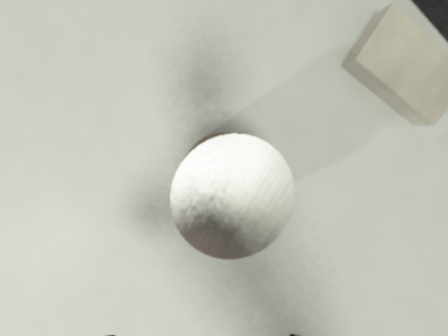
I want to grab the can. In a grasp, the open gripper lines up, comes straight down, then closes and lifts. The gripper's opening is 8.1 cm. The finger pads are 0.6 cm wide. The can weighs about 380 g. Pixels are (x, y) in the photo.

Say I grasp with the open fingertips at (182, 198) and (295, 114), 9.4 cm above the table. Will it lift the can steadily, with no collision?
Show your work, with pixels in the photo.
Way in: a finger hits the can at (175, 202).
Answer: No.
